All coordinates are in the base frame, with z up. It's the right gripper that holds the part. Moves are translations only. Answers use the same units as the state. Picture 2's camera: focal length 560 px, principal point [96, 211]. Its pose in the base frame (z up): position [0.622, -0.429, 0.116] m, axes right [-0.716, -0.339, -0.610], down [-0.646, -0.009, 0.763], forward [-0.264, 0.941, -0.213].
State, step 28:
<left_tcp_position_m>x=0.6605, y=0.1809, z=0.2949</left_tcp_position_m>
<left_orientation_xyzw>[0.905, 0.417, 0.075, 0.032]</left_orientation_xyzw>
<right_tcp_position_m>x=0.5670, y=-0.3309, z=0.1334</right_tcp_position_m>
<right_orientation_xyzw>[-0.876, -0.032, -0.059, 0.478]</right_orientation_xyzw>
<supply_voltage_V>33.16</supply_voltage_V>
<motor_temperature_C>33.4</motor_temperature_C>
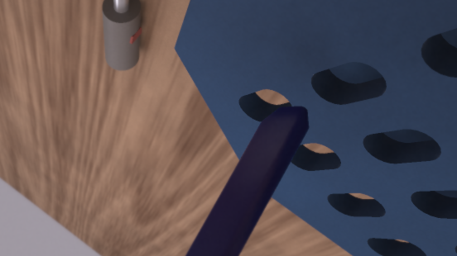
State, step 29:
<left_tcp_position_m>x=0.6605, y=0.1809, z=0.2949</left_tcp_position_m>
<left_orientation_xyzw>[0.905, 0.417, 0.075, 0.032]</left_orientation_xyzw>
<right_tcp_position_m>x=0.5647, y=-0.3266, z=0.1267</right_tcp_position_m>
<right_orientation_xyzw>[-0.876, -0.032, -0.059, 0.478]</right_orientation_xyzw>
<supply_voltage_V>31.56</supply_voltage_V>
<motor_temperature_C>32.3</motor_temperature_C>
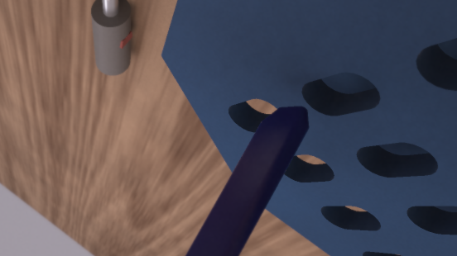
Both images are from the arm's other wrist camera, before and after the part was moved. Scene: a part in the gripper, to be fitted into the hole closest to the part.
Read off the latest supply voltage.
31.56 V
